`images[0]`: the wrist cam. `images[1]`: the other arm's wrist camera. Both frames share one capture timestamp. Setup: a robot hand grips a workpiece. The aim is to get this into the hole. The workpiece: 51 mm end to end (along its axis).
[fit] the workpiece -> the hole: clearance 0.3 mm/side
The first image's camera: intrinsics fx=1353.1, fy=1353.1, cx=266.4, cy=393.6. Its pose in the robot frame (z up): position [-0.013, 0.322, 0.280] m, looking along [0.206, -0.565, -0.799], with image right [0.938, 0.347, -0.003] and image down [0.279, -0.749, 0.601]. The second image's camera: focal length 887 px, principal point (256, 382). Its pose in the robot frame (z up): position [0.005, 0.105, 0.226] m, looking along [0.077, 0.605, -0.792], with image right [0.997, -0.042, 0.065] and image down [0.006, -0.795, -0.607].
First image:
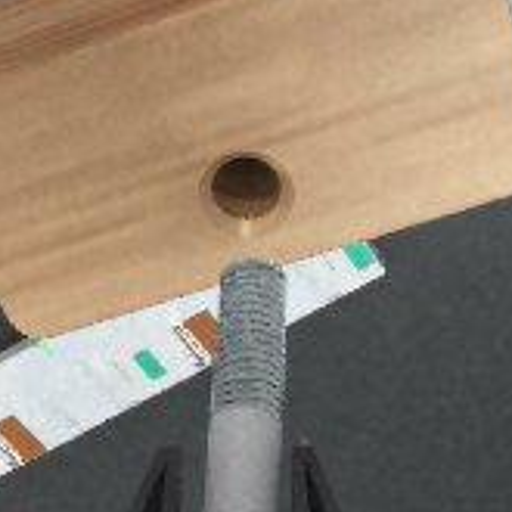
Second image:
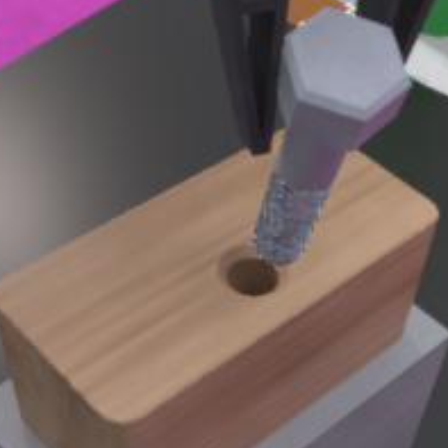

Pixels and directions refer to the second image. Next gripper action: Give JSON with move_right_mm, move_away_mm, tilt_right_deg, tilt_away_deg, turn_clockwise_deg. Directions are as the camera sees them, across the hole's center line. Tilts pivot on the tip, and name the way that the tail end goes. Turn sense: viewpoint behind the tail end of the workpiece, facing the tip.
{"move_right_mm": -4.2, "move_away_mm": 5.2, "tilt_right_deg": -7, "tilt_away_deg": 18, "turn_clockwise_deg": 0}
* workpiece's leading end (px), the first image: (254, 278)
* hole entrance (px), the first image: (246, 194)
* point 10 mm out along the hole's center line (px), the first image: (245, 228)
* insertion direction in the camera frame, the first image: [0.00, -0.60, 0.80]
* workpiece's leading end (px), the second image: (278, 242)
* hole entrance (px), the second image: (253, 270)
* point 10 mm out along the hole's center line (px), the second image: (256, 232)
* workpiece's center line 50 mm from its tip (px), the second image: (345, 64)
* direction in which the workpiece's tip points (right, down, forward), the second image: [-0.15, 0.32, 0.94]
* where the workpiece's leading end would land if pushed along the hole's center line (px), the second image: (272, 291)
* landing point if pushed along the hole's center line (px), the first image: (255, 232)
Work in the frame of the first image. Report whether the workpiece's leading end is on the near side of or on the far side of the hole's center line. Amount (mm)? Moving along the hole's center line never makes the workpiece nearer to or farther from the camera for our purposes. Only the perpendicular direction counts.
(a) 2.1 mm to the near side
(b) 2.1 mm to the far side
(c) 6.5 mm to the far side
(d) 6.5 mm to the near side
c
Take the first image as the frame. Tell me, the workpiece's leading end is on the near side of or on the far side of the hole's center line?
far side
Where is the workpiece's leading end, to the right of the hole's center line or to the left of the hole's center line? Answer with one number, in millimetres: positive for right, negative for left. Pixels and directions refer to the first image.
+1.5
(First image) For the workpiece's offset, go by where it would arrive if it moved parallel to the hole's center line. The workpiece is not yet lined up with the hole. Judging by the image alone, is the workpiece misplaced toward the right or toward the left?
Toward the right
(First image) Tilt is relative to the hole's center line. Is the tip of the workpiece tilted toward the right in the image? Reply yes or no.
yes
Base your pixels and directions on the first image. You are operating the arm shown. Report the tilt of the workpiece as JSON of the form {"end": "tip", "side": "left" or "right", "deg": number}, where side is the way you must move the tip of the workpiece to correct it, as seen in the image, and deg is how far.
{"end": "tip", "side": "left", "deg": 1.7}
